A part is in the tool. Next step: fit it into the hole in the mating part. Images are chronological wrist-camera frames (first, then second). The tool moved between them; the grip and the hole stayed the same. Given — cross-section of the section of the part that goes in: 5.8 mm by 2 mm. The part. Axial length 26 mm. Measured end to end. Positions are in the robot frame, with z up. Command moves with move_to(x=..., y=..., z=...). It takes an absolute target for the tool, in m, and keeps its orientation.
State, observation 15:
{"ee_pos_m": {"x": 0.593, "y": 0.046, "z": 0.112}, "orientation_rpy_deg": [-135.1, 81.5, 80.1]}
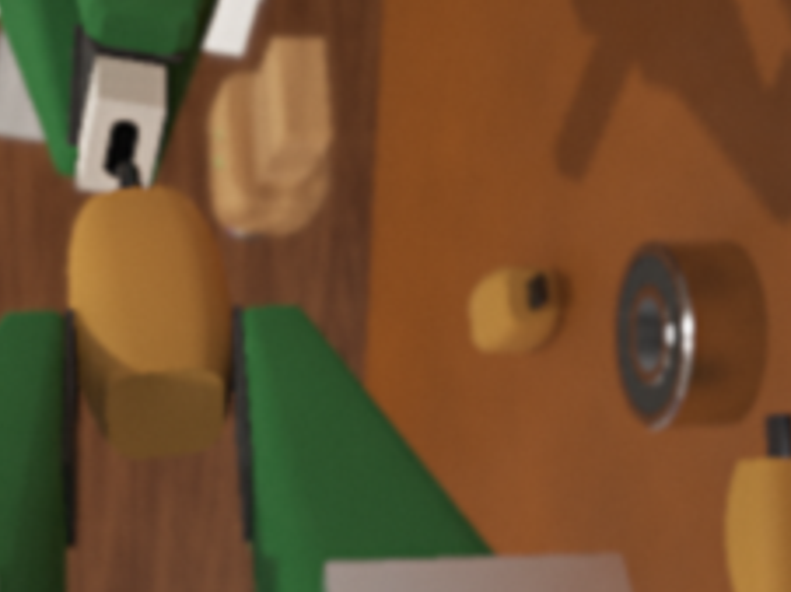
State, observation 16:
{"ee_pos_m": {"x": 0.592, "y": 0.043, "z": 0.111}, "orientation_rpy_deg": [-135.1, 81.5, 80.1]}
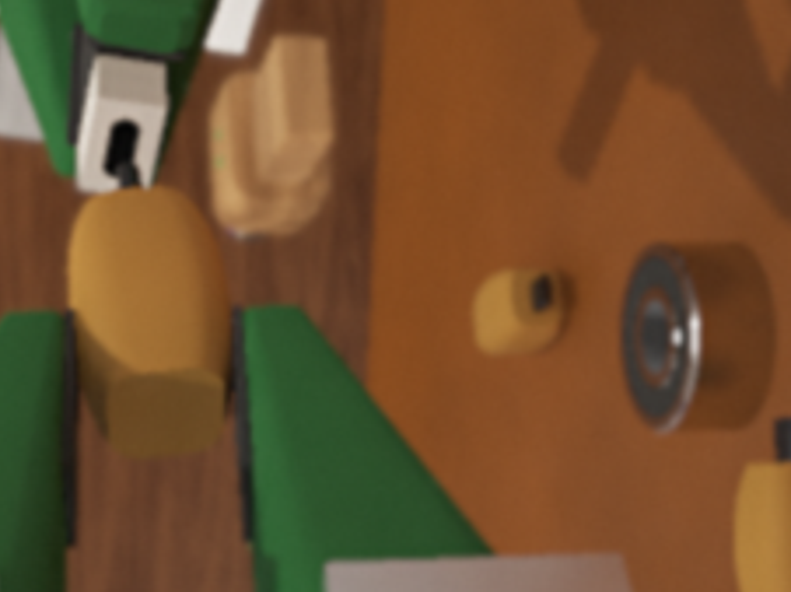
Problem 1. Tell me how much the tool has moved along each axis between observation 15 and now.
{"x": -0.001, "y": -0.003, "z": -0.001}
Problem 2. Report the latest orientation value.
[-135.1, 81.5, 80.1]
